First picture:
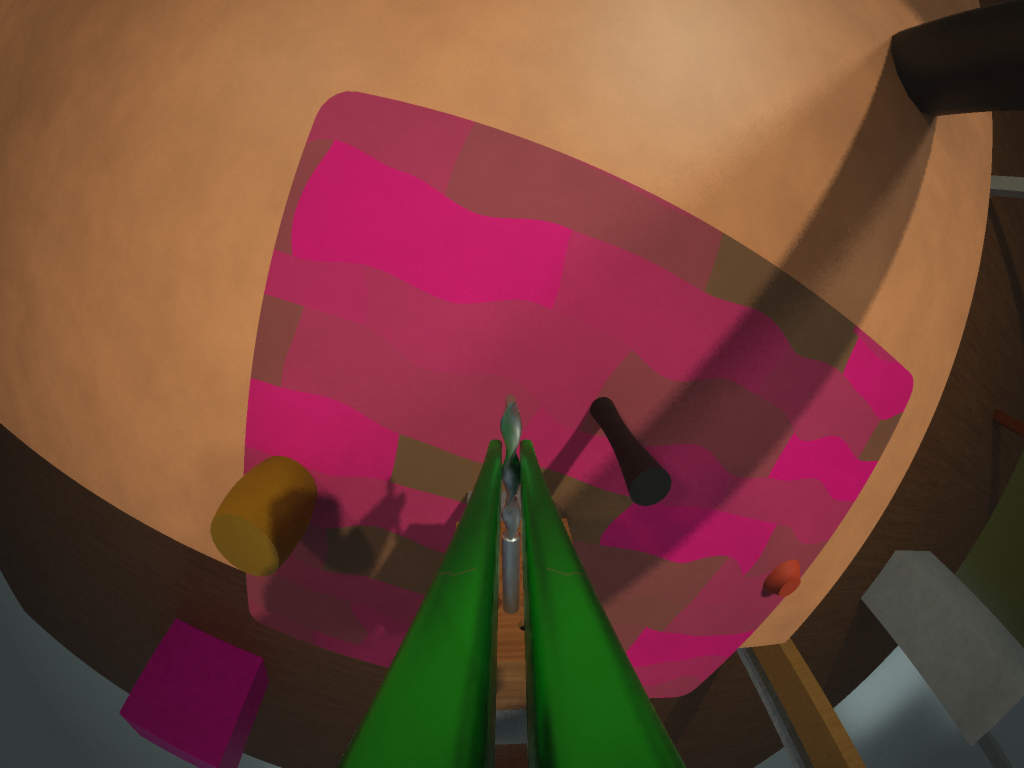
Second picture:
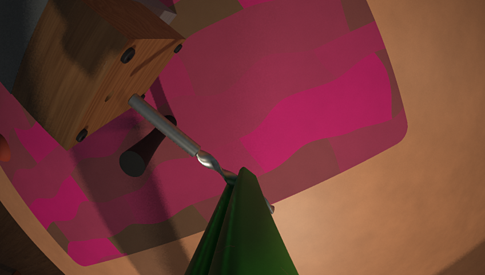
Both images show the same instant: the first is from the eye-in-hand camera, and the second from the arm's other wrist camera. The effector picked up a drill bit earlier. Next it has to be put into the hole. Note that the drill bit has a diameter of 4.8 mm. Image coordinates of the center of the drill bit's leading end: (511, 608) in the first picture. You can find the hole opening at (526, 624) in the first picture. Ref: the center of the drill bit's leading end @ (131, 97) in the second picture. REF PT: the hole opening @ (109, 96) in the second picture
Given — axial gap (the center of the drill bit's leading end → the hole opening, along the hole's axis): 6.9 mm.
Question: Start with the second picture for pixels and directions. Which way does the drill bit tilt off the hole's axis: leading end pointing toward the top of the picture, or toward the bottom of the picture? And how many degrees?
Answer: 0 degrees
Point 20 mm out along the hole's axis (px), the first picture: (527, 581)
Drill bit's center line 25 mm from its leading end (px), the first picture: (510, 548)
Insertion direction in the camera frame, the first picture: [0.00, 0.94, 0.33]
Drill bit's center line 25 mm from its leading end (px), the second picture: (186, 143)
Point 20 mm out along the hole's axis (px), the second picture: (151, 132)
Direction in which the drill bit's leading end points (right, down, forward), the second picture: [-0.75, -0.63, -0.22]
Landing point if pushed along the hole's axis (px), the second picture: (117, 85)
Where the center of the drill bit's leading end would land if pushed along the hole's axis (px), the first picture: (511, 622)
